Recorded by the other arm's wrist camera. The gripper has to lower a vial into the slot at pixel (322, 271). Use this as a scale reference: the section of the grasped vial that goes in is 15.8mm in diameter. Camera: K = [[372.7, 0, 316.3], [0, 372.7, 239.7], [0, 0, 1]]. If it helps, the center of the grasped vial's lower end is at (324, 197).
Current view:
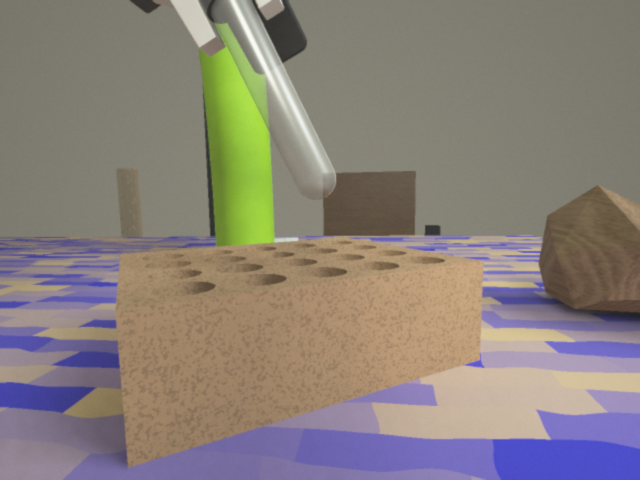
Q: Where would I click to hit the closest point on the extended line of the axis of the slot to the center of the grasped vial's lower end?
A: (320, 197)

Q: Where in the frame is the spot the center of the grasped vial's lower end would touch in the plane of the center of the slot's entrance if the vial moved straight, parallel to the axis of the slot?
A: (325, 266)

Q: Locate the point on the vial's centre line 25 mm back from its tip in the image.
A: (295, 138)

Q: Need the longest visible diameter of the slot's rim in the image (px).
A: 50

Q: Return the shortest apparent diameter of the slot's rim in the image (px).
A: 10

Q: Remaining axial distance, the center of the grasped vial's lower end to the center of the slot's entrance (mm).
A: 26.9 mm

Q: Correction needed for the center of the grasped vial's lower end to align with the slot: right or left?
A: Left

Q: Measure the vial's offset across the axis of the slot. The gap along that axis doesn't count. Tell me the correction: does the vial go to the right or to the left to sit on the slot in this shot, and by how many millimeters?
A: To the left, 1.3 millimeters

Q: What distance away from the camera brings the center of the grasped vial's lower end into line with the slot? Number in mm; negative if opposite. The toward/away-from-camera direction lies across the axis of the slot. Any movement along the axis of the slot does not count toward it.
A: -10.3

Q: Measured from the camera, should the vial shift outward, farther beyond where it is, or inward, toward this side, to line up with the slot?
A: Inward

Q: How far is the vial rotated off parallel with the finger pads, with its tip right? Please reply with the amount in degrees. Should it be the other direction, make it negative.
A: 0

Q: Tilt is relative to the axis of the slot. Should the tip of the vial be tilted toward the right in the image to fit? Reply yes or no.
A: no

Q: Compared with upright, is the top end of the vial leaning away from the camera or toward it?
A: away

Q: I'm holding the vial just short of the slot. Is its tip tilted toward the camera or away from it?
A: Toward the camera.
